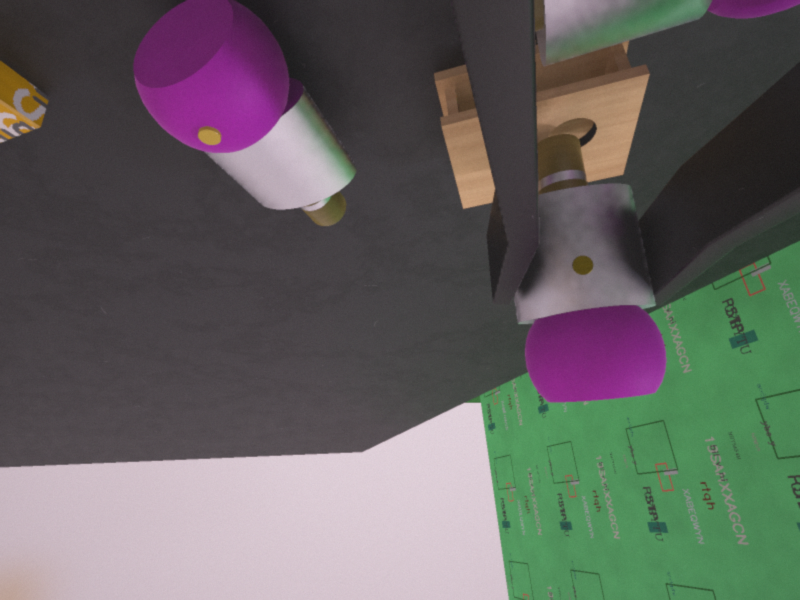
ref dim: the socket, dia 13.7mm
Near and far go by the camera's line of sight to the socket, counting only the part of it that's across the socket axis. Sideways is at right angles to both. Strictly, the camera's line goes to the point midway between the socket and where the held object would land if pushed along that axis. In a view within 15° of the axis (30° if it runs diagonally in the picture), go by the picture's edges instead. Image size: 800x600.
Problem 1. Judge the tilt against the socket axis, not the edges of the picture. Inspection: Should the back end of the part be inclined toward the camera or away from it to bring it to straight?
The back end should be inclined 12° toward the camera.

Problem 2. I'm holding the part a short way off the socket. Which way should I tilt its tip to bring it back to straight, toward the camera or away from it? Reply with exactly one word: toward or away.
away

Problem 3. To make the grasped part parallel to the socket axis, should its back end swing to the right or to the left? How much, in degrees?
Right, 4°

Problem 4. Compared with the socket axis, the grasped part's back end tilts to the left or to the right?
Left
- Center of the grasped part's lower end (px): (554, 145)
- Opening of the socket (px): (571, 135)
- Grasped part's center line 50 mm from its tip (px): (585, 318)
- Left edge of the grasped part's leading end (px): (531, 152)
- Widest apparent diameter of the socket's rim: 52 px
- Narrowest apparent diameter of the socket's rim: 30 px
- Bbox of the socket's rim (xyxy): [547, 117, 596, 152]
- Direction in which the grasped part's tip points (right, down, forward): [-0.11, -0.98, 0.18]
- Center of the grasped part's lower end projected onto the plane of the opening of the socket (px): (552, 139)
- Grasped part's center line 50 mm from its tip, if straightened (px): (596, 306)
